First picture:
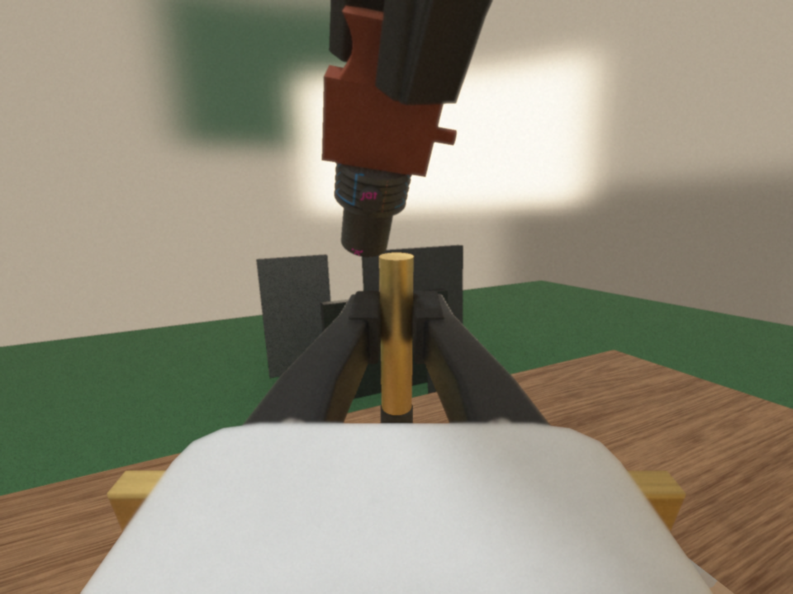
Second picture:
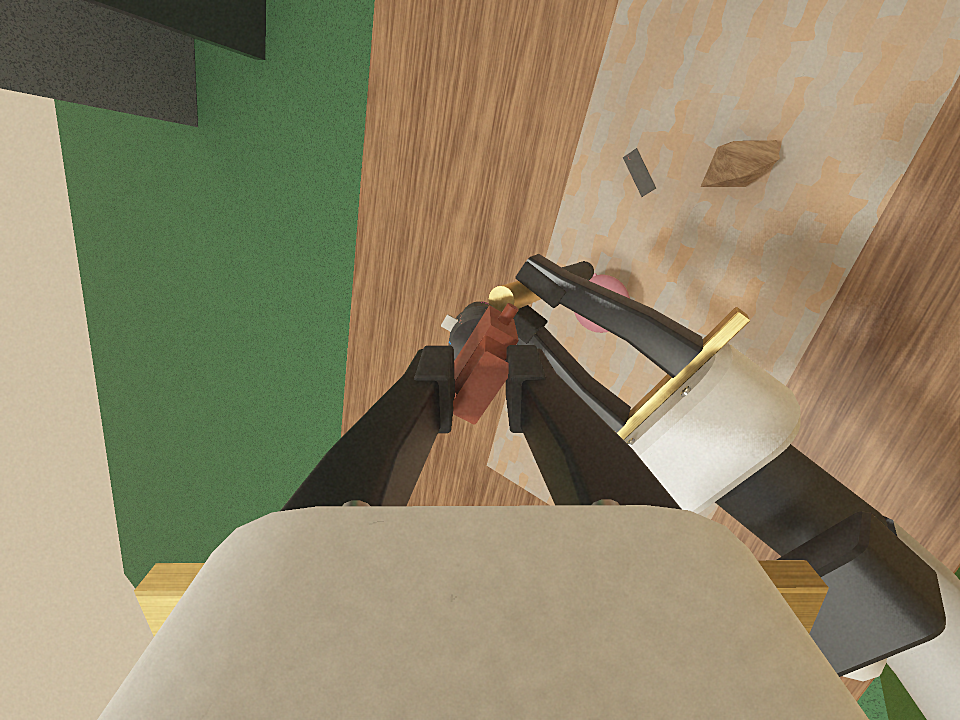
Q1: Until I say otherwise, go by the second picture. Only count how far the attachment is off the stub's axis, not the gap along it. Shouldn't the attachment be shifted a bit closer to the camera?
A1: Yes

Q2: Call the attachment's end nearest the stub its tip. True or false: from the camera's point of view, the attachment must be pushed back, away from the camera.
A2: False

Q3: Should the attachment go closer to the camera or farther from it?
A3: Closer

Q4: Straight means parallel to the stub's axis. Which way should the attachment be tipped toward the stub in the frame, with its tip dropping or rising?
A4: dropping

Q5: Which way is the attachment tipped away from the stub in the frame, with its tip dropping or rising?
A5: rising

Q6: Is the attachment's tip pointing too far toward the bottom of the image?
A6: No

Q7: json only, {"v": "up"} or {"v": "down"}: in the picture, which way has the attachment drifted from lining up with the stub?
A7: {"v": "down"}

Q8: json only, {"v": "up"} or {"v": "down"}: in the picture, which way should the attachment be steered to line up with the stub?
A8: {"v": "up"}

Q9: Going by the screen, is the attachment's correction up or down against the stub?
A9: The correction is up on the screen.

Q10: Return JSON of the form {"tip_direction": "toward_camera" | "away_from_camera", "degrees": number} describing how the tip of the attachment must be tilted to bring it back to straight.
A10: {"tip_direction": "toward_camera", "degrees": 24}

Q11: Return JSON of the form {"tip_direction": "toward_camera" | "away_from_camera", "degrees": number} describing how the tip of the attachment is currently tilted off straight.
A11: {"tip_direction": "away_from_camera", "degrees": 24}
